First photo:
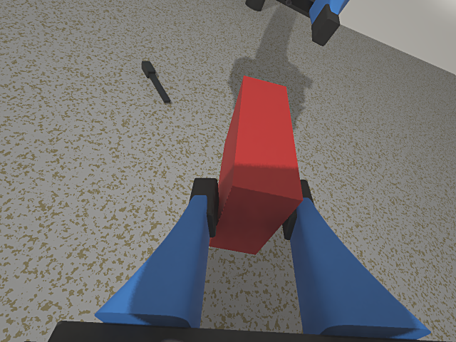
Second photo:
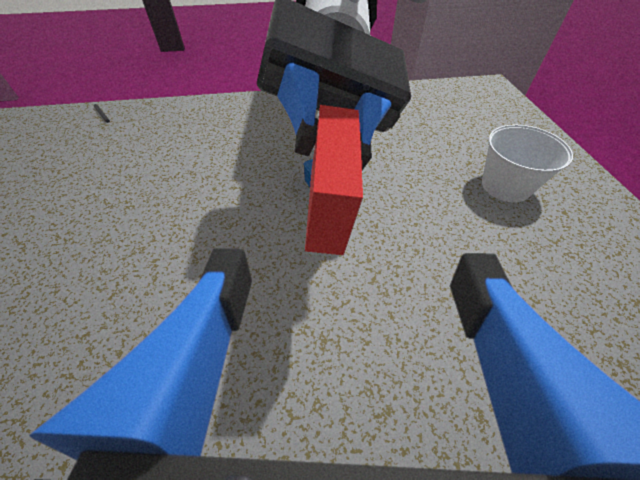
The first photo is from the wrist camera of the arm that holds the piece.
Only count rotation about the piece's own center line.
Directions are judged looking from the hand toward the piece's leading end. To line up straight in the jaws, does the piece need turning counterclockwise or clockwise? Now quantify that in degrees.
14° counterclockwise
